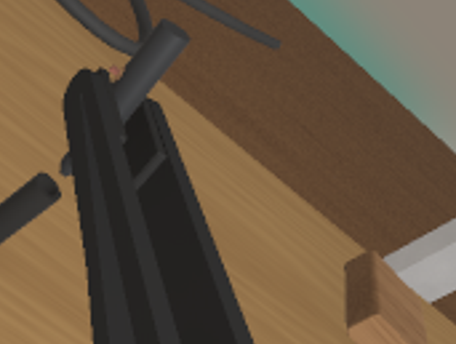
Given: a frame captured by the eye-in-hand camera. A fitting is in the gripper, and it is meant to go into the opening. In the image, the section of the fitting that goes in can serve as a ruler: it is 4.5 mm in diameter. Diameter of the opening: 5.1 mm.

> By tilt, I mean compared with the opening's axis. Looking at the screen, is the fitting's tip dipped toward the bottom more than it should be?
Yes
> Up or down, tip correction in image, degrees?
Up 12°
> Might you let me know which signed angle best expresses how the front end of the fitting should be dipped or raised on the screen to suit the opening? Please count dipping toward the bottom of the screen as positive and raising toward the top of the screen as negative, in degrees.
-12°
